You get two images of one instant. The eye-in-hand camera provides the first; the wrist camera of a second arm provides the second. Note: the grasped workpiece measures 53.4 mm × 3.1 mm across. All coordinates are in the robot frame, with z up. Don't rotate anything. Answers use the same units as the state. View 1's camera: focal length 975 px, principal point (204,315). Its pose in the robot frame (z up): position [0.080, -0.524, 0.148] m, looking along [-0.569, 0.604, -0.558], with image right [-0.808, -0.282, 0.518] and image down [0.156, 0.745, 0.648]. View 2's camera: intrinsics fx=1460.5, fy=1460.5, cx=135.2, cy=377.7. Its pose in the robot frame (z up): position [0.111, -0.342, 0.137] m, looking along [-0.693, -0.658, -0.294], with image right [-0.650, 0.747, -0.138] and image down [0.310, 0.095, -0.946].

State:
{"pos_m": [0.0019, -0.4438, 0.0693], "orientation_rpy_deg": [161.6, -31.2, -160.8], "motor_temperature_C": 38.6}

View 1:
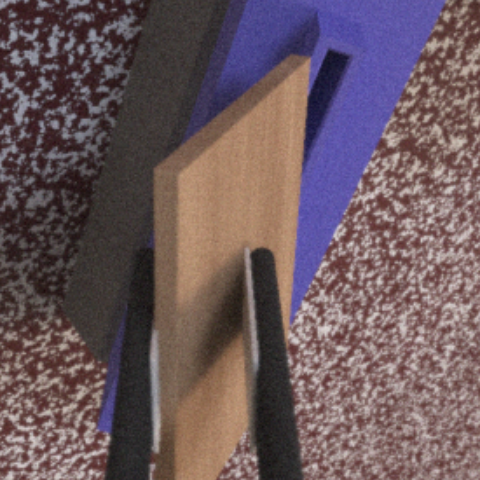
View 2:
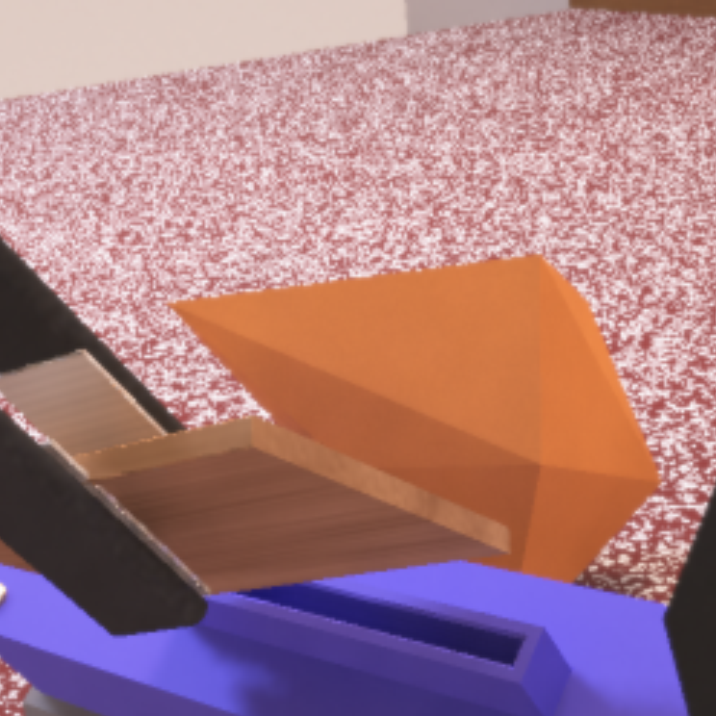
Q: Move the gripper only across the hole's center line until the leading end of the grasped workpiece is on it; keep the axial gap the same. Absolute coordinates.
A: [0.0035, -0.4437, 0.0682]
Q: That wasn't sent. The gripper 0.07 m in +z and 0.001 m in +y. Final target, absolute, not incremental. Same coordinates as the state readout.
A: [0.0019, -0.4428, 0.1393]
